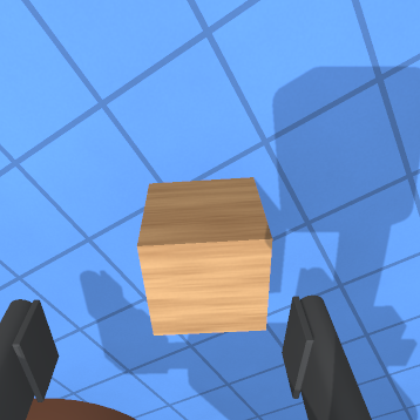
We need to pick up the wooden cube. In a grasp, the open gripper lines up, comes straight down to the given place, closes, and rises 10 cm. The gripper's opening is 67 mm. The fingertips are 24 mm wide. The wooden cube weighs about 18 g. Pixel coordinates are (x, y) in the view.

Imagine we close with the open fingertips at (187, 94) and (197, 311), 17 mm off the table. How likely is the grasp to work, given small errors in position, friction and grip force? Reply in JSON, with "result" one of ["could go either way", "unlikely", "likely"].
{"result": "likely"}
